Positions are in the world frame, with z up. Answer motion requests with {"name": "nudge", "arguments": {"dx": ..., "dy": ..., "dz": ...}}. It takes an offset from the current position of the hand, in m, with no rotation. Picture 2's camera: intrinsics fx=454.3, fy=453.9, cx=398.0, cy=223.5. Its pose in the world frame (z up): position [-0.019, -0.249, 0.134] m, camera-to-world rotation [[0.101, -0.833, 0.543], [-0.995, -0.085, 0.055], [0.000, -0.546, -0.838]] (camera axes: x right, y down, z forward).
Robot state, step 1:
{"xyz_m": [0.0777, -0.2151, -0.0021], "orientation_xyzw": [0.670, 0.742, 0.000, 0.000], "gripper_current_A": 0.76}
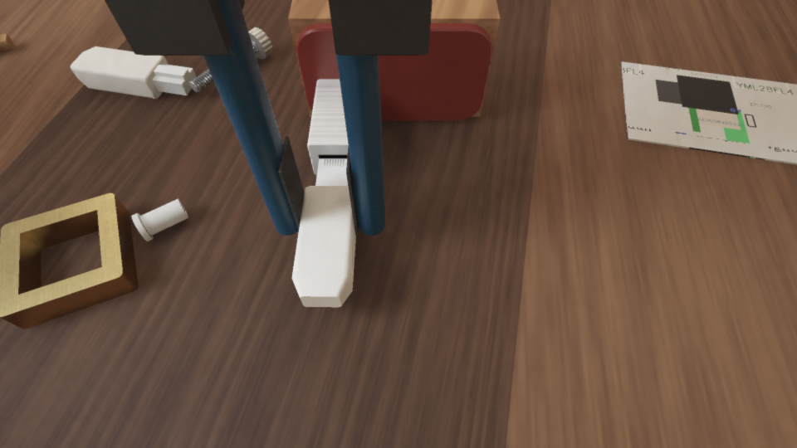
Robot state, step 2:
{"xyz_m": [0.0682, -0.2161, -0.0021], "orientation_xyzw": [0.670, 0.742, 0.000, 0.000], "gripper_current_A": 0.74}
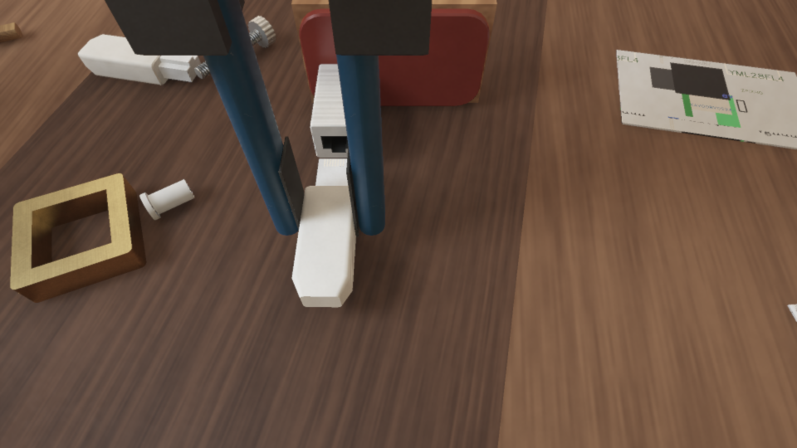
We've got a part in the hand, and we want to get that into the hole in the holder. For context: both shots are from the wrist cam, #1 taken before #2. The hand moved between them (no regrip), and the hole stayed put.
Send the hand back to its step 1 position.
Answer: {"name": "nudge", "arguments": {"dx": 0.0095, "dy": 0.0010, "dz": 0.0000}}
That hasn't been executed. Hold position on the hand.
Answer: {"name": "nudge", "arguments": {"dx": 0.0000, "dy": 0.0000, "dz": 0.0000}}
